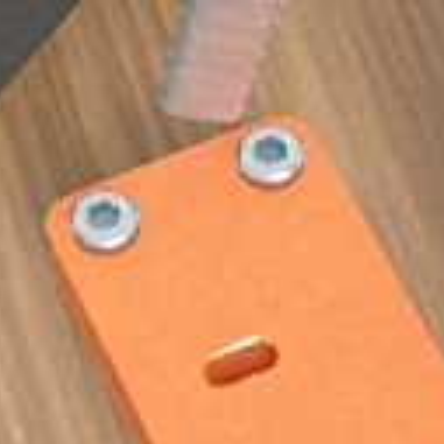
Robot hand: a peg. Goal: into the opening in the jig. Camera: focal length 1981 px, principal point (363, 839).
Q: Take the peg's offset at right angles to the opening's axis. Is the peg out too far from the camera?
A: Yes

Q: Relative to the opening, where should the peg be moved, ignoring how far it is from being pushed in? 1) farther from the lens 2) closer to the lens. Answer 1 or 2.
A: 2

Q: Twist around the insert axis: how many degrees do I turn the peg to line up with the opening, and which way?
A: 22°, counterclockwise

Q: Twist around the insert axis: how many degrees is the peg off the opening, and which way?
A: 22°, clockwise

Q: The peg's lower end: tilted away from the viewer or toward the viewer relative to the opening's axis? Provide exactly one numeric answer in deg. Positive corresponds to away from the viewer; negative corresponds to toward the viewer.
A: 7

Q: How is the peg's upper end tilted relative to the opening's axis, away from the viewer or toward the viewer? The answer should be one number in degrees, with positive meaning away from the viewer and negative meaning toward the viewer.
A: -7

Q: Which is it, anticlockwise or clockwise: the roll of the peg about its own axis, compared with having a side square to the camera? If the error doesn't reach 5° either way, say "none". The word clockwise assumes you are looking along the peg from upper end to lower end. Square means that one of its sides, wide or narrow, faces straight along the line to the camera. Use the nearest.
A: Anticlockwise

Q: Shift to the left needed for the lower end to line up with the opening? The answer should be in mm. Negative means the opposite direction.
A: -1

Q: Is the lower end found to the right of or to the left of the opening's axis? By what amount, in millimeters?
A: 1 mm left

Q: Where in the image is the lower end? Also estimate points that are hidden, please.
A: (199, 103)

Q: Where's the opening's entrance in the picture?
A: (240, 361)

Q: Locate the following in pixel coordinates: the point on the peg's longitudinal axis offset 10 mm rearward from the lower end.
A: (225, 25)

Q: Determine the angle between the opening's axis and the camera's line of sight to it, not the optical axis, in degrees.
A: 34

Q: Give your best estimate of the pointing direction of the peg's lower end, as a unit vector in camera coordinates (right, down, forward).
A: [-0.28, 0.26, 0.92]

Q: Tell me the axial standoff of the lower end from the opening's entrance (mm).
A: 31

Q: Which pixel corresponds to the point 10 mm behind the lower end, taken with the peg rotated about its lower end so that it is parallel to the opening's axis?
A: (188, 13)

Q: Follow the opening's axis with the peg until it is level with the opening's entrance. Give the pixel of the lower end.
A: (227, 327)
